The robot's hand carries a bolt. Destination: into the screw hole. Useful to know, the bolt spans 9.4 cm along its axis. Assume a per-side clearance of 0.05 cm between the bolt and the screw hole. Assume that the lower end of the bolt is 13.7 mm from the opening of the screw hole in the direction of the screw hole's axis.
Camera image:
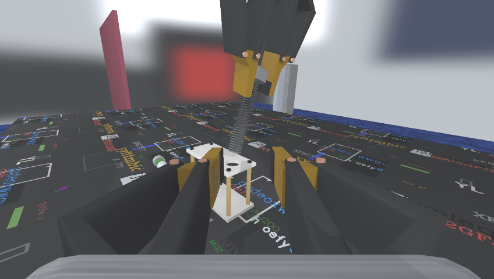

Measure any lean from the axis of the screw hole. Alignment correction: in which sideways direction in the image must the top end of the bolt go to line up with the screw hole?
Left

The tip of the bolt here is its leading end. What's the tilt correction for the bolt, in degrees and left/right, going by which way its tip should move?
13° right

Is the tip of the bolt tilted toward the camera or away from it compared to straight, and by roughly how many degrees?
Toward the camera, 11°

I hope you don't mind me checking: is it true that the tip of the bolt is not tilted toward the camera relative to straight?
No

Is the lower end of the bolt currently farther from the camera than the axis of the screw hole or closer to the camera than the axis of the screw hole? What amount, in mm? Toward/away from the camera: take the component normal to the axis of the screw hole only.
Hard to tell from this view: somewhere between 7.0 mm closer and 4.0 mm farther. A closer look or another angle would help.
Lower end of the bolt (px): (234, 151)
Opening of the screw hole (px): (232, 162)
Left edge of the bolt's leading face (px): (227, 149)
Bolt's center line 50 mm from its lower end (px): (245, 107)
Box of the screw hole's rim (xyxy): [225, 159, 240, 166]
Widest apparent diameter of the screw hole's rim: 15 px
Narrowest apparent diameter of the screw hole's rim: 7 px
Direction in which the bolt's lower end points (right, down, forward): [-0.25, 0.96, 0.10]
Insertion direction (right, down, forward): [-0.03, 0.95, 0.30]
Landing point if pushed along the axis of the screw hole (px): (234, 162)
